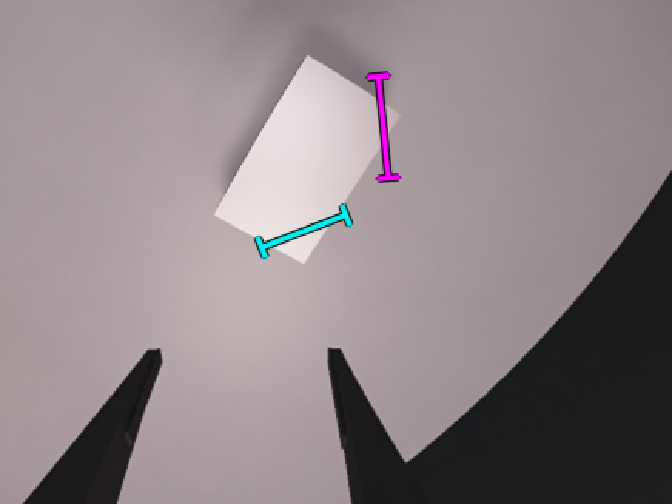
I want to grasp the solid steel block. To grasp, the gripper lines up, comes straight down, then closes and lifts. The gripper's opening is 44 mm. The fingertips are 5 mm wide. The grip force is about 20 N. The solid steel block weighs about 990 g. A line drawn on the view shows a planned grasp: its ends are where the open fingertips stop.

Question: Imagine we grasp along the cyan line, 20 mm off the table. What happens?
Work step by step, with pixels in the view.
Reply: Open fingertips: (261, 247) and (345, 215)
Way in: clear.
The fingers overlap it by 13 mm from their tips.
They meet a corner or a slope.
That's too steep for friction to hold.
Answer: It slips out as the fingers close.
